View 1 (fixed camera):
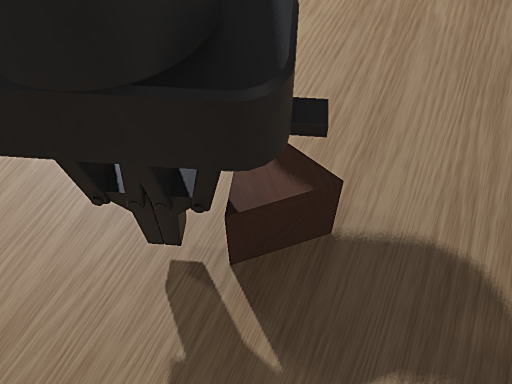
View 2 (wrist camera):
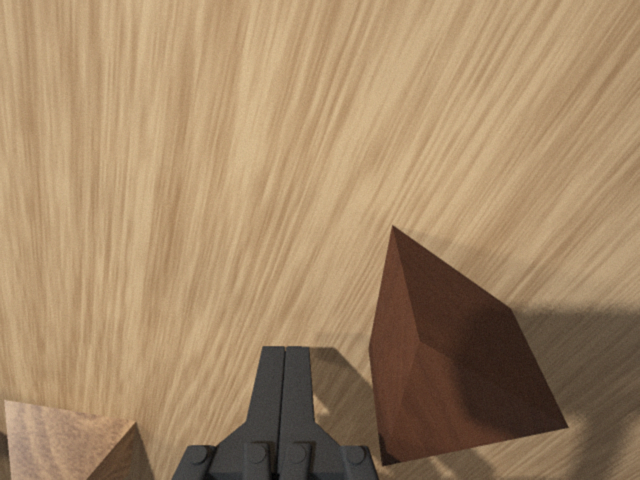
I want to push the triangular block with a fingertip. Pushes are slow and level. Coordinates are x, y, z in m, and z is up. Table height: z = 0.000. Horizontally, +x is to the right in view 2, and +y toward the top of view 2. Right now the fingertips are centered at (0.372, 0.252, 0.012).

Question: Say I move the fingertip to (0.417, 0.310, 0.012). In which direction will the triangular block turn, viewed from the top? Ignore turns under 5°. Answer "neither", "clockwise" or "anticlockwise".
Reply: clockwise
